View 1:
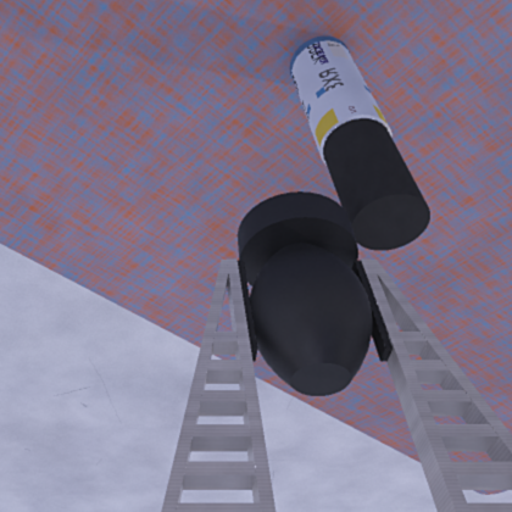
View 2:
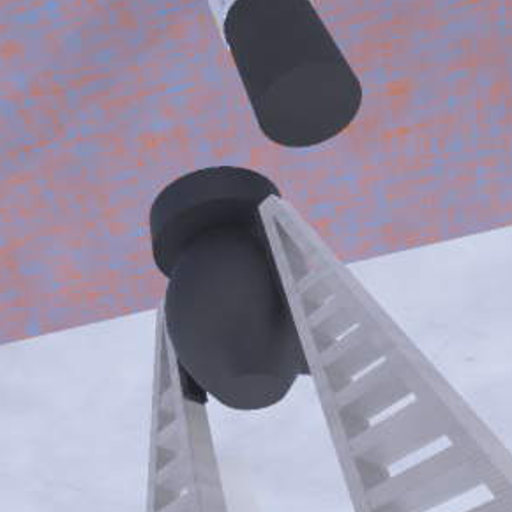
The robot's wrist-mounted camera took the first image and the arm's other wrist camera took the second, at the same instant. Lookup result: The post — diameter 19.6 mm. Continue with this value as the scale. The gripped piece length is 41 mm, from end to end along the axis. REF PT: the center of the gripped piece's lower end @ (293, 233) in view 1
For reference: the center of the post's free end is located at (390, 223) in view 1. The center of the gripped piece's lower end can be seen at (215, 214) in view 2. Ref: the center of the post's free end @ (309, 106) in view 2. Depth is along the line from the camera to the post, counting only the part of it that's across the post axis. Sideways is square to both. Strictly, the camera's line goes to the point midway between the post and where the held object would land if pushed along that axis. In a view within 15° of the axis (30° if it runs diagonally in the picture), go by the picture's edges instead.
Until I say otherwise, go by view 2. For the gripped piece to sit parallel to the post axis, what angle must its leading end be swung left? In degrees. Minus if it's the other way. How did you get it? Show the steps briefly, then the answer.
Leading end at (215, 214)
30 mm back along its center line: (240, 336)
If it were straight, that would be at (245, 332)
The difference has a component of 7.0 px left
At about 5.84 px/mm, that's 7.0 / 5.84 = 1.2 mm
Its rear end leans asin(1.2 / 30) = 2° that way, so its leading end points right
Answer: 2
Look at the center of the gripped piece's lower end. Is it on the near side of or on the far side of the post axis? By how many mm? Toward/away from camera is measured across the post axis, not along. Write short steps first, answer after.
View 2: leading end at (215, 214), post at (309, 106)
View 1: leading end at (293, 233), post at (390, 223)
Let g be the gap along the axis, d the offset away from view 2's camera, and s the offset to the right in view 2
s ≈ -23.7 mm
In view 2 it looks 11.7 mm out along the axis: 0.63 g + 0.77 d + 0.1 s = 11.7
In view 1 it looks -21.3 mm across the axis (right is positive): -0.91 d + 0.42 s = -21.3
Solving: g = 7.1 mm, d = 12.5 mm
Answer: Far side, 12.5 mm
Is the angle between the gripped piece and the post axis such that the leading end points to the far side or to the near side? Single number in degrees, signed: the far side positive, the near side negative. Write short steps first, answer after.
If it were straight, the gripped piece would be seen about 45° from end-on
It's seen about 46° from end-on
Its rear end leans 46 - 45 = 1° to the far side, so its leading end points to the near side
Answer: -1
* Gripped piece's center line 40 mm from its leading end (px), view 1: (319, 375)
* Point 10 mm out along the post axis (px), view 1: (402, 251)
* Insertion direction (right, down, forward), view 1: [0.00, -0.67, 0.74]
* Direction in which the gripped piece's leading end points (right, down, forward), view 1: [0.05, -0.67, 0.74]
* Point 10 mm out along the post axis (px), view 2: (324, 138)
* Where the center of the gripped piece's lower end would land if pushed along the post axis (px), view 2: (209, 191)
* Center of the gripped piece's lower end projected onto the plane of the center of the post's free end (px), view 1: (288, 214)
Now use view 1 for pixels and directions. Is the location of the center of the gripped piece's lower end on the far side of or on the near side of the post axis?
Near side
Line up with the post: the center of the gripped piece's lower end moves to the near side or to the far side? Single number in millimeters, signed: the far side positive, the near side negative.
14.3
